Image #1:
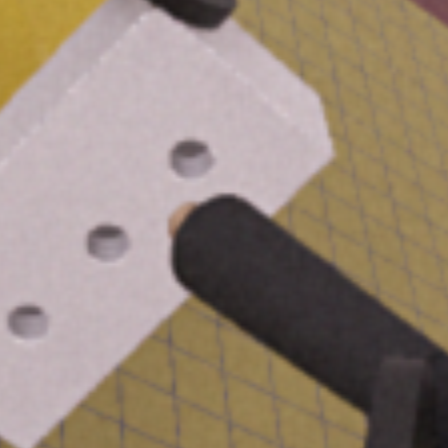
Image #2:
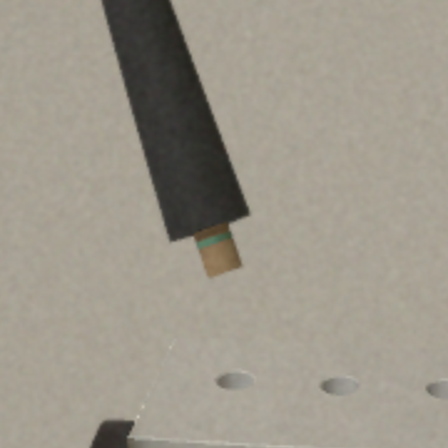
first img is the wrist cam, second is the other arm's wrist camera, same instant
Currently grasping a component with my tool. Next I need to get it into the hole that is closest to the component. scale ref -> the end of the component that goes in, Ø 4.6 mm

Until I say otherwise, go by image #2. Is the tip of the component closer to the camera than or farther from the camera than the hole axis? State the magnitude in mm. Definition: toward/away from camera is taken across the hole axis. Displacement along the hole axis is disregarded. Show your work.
Image #2: tip at (225, 272), hole at (235, 379)
Image #1: tip at (186, 222), hole at (191, 161)
Let g be the gap along the axis, d the offset away from image #2's camera, and s the offset to the right in image #2
s ≈ -0.6 mm
In image #2 it looks 13.3 mm out along the axis: 0.87 g + 0.5 d = 13.3
In image #1 it looks -1.1 mm across the axis (right is positive): 0.81 d - 0.58 s = -1.1
Solving: g = 16.3 mm, d = -1.8 mm
Final answer: 1.8 mm closer
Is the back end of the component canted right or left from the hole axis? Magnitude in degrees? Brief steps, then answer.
Tip at (225, 272)
30 mm back along its center line: (150, 47)
If it were straight, that would be at (216, 33)
The difference has a component of 69.6 px left
At about 8.25 px/mm, that's 69.6 / 8.25 = 8.4 mm
Its back end leans asin(8.4 / 30) = 16° that way, so its tip points right
Final answer: 16 degrees left
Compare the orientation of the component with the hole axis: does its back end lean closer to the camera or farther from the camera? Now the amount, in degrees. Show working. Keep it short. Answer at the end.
If it were straight, the component would be seen about 66° from end-on
It's seen about 90° from end-on
Its back end leans 90 - 66 = 24° farther from the camera, so its tip points closer to the camera
Final answer: 24 degrees farther
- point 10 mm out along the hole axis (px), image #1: (195, 204)
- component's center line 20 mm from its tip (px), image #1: (298, 305)
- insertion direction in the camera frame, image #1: [-0.23, -0.37, 0.90]
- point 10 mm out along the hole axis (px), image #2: (232, 312)
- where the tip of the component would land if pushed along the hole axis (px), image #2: (231, 386)
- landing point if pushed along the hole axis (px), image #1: (180, 149)
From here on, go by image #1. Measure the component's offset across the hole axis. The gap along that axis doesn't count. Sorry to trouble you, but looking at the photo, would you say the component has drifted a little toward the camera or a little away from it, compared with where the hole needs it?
toward
